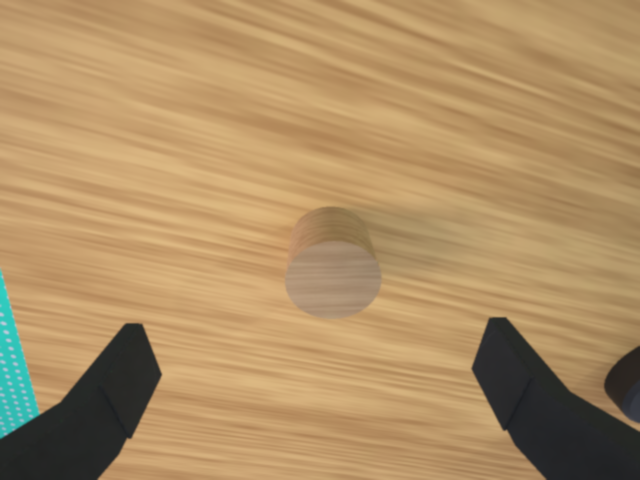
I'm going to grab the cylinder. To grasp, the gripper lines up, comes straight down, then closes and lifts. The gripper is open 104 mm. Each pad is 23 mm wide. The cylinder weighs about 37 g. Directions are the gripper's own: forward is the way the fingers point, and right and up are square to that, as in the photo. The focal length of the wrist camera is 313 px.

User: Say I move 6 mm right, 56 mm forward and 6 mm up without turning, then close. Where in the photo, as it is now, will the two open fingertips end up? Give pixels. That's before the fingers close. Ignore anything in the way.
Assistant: (215, 244) and (439, 241)

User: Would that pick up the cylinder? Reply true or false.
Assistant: true

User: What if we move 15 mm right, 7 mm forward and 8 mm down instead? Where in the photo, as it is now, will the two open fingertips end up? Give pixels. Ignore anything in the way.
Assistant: (211, 350) and (507, 345)

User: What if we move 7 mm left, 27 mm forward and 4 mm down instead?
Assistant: (168, 302) and (427, 298)

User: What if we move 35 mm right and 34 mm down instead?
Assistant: (271, 412) and (548, 406)
